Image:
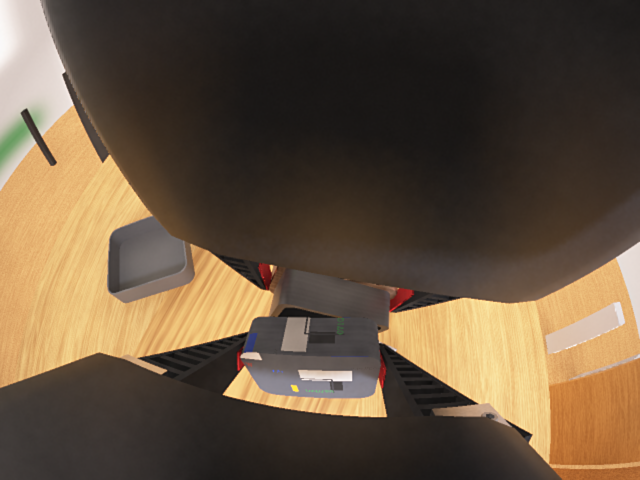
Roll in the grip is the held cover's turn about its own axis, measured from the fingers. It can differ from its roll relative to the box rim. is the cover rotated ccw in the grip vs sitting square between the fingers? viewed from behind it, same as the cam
yes

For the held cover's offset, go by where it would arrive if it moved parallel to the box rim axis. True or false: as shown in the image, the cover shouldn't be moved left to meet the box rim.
True

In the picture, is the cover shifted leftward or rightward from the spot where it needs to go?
It's shifted leftward.

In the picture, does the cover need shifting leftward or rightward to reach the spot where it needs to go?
It needs shifting rightward.

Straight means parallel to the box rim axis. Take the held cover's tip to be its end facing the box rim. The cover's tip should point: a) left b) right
b

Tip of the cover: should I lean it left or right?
Right.

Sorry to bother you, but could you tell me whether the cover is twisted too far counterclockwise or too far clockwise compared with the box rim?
Counterclockwise

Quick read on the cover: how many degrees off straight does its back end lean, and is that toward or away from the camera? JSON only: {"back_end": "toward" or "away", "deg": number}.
{"back_end": "toward", "deg": 22}

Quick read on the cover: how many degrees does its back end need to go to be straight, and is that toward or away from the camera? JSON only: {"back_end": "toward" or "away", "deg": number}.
{"back_end": "away", "deg": 22}
